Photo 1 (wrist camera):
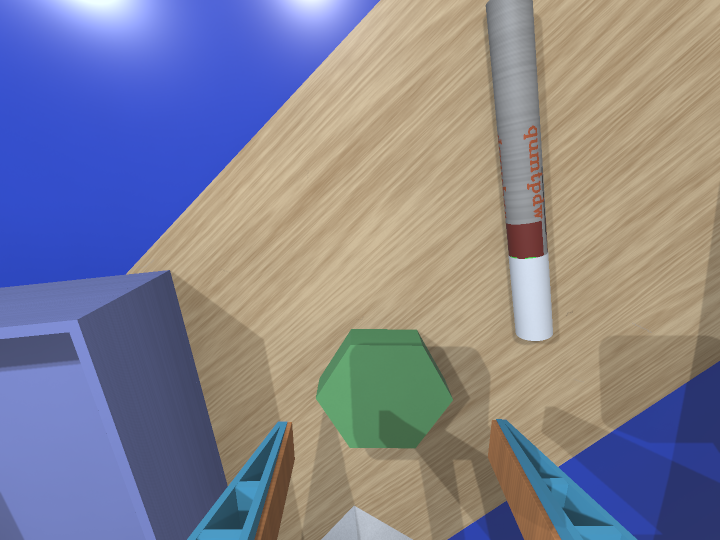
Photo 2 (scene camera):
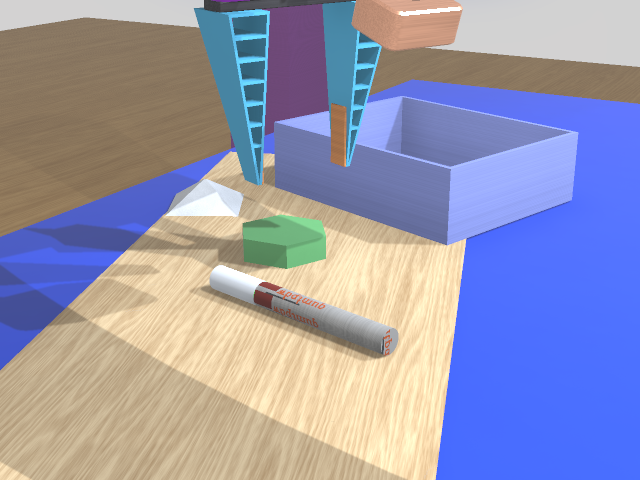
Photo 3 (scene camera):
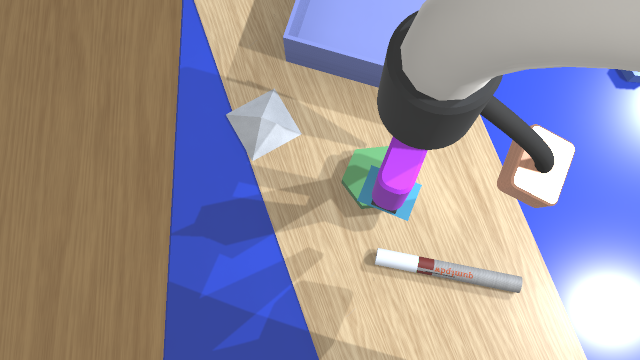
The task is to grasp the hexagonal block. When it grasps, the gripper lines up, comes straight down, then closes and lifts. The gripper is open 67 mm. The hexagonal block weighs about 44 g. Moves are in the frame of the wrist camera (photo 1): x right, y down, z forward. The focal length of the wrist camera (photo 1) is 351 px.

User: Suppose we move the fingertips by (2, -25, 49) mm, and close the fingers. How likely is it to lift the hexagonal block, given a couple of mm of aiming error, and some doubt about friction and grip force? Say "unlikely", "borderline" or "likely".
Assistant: borderline
